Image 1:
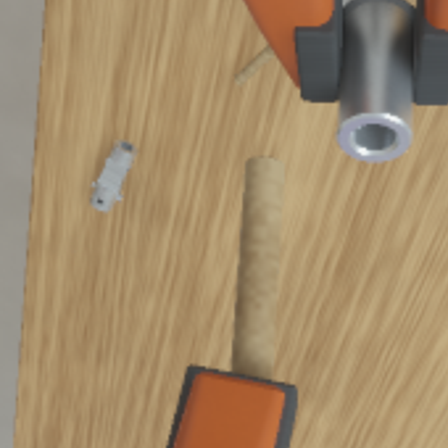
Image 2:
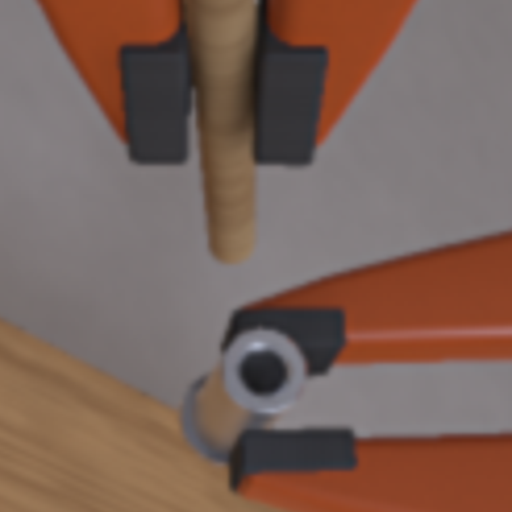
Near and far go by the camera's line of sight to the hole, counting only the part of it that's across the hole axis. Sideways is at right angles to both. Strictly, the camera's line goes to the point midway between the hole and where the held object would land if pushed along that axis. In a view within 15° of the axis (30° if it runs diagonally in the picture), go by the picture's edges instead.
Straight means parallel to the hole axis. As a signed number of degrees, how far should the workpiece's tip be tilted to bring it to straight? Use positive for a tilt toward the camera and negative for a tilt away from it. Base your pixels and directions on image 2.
+8°
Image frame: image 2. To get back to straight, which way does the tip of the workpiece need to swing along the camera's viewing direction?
Toward the camera
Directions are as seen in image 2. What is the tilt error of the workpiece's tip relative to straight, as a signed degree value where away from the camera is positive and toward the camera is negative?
+8°
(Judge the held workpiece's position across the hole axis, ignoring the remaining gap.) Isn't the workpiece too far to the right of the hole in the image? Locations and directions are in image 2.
No
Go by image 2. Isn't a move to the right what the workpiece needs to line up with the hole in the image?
Yes
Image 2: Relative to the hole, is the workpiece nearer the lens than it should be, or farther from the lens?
Farther
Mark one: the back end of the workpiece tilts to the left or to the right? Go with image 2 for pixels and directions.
left
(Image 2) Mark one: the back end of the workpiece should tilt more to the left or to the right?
right
